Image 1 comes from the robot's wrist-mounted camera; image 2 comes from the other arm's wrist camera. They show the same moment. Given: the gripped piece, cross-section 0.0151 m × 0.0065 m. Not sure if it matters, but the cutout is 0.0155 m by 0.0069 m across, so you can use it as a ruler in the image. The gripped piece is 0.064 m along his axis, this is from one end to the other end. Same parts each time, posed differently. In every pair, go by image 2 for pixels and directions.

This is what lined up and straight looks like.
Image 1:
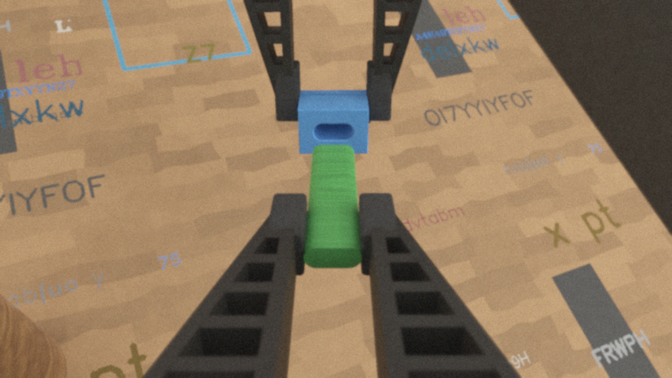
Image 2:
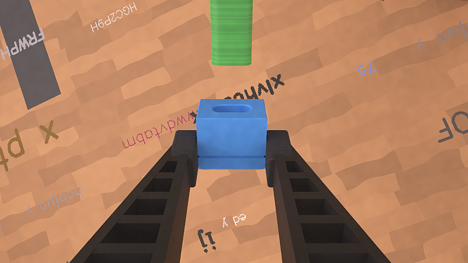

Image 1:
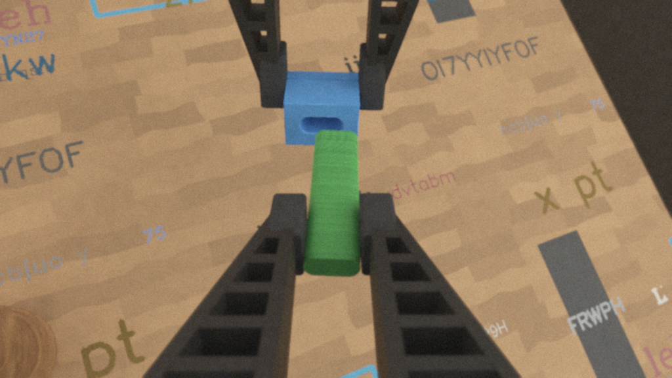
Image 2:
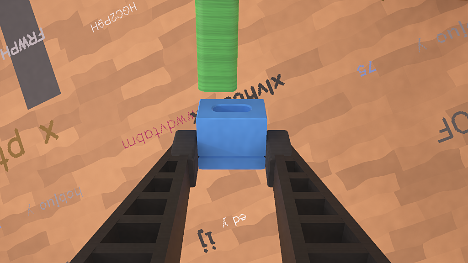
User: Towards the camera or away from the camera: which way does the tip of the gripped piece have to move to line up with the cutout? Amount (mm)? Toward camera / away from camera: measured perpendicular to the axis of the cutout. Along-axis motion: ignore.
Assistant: away, 1 mm
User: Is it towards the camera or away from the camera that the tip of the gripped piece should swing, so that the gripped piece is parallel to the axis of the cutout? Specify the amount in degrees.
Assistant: towards, 4 deg
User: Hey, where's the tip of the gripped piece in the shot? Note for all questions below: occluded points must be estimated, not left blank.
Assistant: (217, 88)
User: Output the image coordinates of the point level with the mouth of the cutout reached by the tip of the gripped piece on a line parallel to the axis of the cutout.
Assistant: (217, 109)
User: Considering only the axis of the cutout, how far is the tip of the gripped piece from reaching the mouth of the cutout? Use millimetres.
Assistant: 9 mm

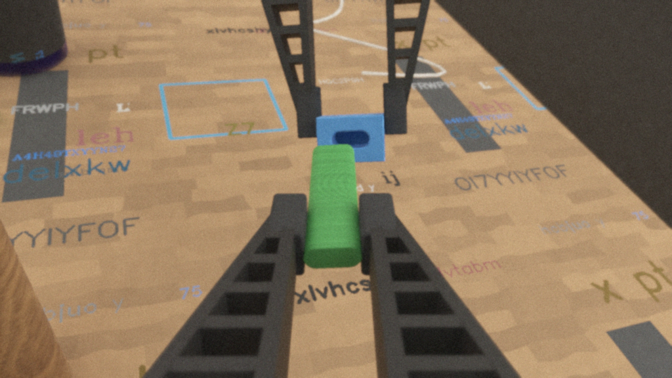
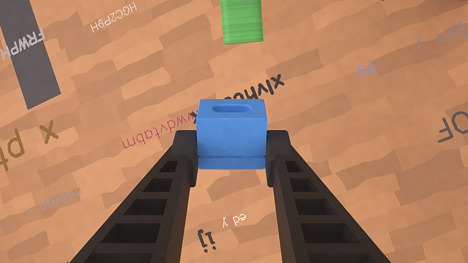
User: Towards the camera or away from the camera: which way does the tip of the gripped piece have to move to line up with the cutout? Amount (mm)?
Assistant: towards, 2 mm
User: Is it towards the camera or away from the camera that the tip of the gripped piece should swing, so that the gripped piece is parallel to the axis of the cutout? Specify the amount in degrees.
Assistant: away, 19 deg
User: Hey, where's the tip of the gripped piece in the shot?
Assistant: (243, 42)
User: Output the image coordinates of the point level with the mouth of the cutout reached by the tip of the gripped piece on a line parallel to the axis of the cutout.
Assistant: (242, 105)
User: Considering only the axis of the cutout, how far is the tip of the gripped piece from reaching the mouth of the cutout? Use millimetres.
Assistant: 26 mm

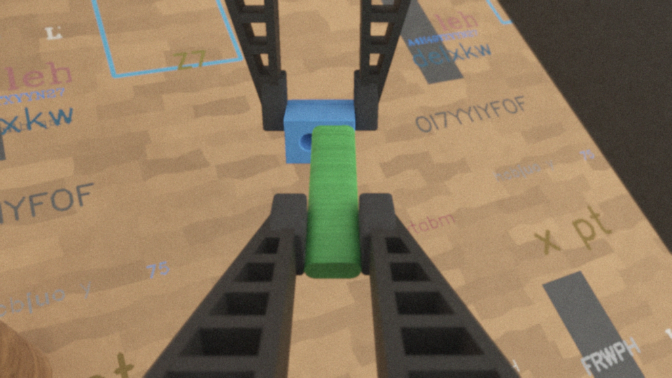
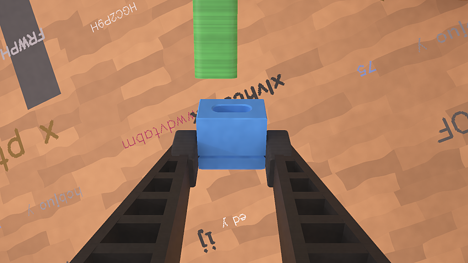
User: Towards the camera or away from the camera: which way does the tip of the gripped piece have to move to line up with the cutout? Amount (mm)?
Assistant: away, 11 mm
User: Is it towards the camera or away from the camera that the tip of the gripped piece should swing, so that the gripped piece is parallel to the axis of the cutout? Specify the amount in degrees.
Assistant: away, 11 deg
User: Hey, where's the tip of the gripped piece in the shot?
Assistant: (216, 77)
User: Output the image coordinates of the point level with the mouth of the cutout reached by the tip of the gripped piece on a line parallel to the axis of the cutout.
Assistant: (217, 121)
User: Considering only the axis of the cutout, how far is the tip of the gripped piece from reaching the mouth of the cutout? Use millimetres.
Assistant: 18 mm

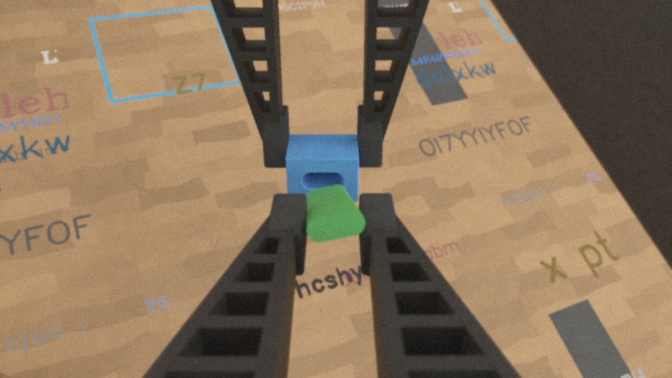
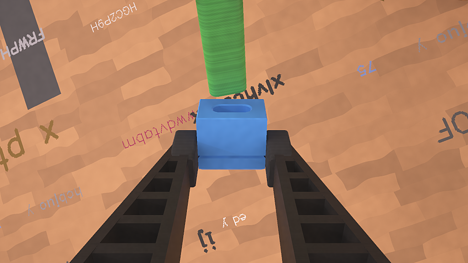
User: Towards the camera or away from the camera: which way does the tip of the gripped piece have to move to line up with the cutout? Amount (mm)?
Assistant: towards, 2 mm
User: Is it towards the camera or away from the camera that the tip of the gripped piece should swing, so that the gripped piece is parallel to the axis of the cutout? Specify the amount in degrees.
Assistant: towards, 23 deg
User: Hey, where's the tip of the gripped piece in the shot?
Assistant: (227, 89)
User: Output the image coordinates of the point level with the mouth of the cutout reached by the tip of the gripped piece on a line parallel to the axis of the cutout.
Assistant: (228, 106)
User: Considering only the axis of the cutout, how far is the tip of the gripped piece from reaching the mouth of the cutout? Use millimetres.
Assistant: 7 mm
